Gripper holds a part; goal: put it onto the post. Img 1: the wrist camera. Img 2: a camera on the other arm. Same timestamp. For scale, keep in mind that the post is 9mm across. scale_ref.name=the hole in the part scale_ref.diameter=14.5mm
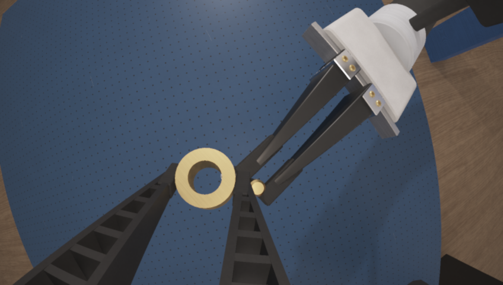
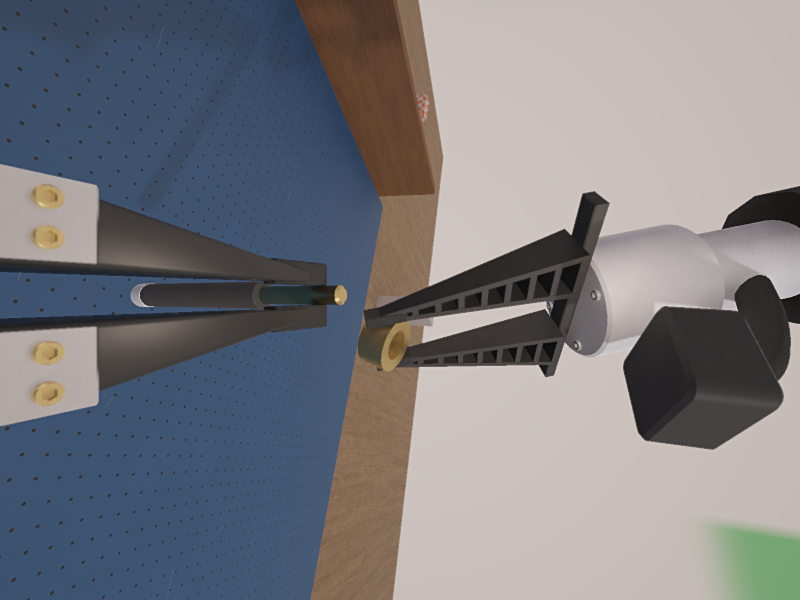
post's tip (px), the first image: (257, 188)
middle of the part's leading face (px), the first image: (208, 182)
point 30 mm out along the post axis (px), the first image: (276, 195)
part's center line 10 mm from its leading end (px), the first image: (205, 178)
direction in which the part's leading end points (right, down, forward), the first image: [-0.05, 0.33, 0.94]
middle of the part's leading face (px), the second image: (373, 335)
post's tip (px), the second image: (342, 295)
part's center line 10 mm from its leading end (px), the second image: (390, 342)
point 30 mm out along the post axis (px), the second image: (403, 295)
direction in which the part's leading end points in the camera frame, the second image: [-0.85, -0.28, 0.44]
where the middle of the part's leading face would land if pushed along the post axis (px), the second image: (361, 335)
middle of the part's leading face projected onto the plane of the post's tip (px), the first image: (208, 181)
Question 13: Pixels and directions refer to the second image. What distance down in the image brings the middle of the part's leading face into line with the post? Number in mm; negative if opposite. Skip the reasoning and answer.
-18
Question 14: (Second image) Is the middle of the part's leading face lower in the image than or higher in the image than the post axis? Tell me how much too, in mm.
lower, 18 mm
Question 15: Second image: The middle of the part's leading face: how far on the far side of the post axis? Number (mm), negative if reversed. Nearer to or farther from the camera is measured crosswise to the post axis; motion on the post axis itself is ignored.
18
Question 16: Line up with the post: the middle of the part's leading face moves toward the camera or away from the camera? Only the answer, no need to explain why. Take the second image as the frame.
toward
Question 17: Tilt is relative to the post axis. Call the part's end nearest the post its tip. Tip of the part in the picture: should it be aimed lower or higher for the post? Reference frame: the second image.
lower
